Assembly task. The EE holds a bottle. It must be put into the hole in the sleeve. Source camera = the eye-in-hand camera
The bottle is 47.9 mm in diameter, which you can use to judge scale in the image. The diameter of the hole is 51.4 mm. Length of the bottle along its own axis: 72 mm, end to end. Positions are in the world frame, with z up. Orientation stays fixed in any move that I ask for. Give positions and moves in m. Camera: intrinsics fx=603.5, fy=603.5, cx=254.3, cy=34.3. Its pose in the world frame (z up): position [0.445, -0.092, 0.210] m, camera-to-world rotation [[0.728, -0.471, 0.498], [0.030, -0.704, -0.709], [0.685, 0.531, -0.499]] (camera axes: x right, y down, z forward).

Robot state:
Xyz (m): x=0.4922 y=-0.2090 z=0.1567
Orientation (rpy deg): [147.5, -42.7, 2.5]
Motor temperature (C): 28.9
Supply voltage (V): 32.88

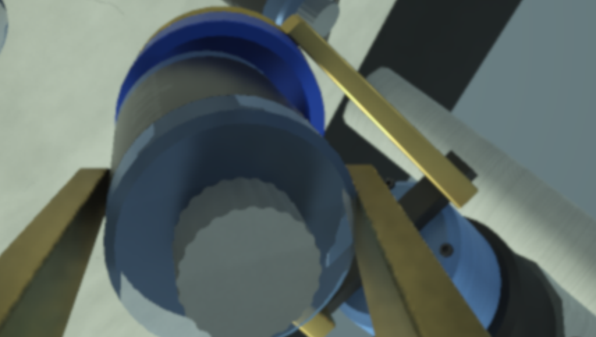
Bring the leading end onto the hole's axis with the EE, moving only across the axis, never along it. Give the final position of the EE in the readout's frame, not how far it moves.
x=0.4965 y=-0.2078 z=0.1594
